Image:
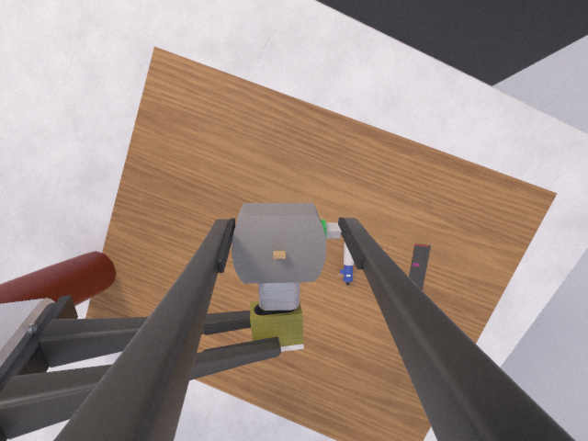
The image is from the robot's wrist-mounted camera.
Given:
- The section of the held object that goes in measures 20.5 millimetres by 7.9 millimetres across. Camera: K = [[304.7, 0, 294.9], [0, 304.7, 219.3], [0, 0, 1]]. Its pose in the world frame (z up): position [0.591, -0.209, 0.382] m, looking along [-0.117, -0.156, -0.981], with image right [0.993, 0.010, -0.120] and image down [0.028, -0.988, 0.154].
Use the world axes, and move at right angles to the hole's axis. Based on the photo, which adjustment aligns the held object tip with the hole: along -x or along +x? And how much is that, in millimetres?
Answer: -x, 2.4 mm

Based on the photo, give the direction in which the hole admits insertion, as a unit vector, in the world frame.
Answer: [0.01, -0.97, -0.25]

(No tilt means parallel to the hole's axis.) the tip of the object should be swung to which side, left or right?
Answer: right

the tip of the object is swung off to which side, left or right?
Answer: left

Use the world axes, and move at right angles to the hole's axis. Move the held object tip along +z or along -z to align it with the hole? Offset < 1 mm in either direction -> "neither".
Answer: -z

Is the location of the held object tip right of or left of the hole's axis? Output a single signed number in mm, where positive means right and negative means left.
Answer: 2.0

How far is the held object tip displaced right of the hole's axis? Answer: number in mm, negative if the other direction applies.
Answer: 2.0

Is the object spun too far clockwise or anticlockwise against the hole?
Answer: clockwise

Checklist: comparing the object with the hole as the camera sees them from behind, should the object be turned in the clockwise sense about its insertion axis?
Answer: No

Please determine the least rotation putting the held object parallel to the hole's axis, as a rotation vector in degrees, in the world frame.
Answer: [0, -1, 3]

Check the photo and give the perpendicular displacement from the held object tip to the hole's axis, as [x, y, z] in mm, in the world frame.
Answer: [-2.4, 0.4, -1.6]

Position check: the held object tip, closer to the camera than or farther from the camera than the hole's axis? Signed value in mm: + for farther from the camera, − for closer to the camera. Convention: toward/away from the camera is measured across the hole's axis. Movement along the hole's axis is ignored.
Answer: -2.1

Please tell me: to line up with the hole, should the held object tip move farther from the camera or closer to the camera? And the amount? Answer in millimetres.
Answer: Farther, 2.1 mm
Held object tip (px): [279, 305]
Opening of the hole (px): [275, 307]
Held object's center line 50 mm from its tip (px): [278, 214]
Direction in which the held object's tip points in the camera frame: [-0.02, 0.92, 0.40]
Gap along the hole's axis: 3.0 mm
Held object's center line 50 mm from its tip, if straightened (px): [273, 214]
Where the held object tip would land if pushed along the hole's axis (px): [279, 310]
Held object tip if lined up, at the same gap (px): [275, 302]
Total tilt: 3°
